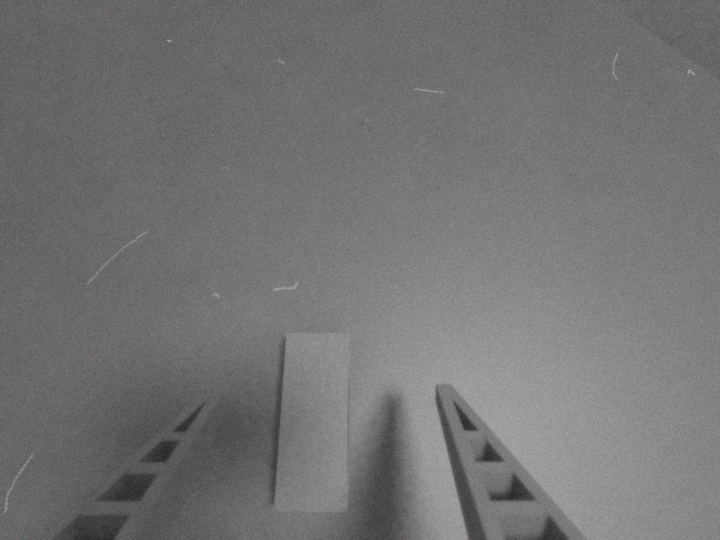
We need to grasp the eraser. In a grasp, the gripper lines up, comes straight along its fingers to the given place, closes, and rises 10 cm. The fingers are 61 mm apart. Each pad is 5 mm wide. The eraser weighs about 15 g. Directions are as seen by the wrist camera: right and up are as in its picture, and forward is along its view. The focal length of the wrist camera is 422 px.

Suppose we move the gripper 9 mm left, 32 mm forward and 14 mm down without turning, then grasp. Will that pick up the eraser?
Yes

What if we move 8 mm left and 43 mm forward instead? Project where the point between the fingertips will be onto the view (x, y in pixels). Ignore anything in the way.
(319, 360)

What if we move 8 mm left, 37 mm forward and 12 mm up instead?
(318, 332)

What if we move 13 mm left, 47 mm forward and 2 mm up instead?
(307, 353)

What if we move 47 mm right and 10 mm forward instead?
(482, 383)
